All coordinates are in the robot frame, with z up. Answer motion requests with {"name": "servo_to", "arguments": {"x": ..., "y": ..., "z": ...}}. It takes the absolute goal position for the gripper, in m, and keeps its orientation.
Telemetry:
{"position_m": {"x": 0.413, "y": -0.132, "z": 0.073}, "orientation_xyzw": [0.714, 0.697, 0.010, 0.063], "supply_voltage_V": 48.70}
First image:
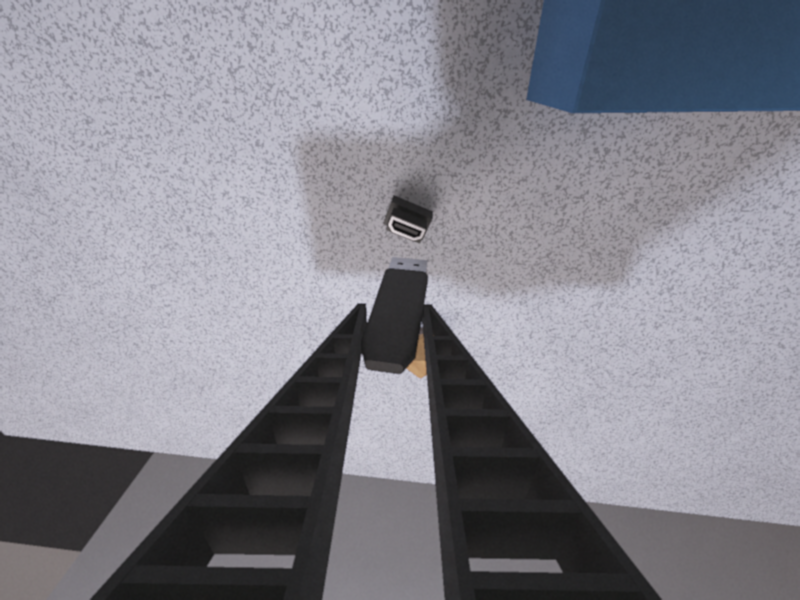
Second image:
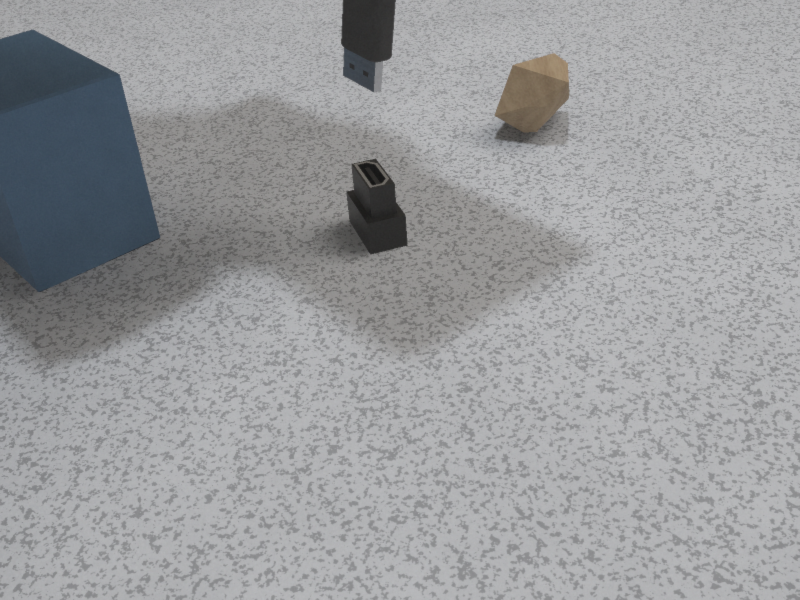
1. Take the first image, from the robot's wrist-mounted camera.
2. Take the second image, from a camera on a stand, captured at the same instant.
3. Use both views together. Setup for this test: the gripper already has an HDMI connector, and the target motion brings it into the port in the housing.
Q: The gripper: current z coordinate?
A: 0.073 m
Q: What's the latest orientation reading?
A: [0.714, 0.697, 0.010, 0.063]
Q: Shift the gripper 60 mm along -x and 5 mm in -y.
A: {"name": "servo_to", "arguments": {"x": 0.353, "y": -0.137, "z": 0.073}}
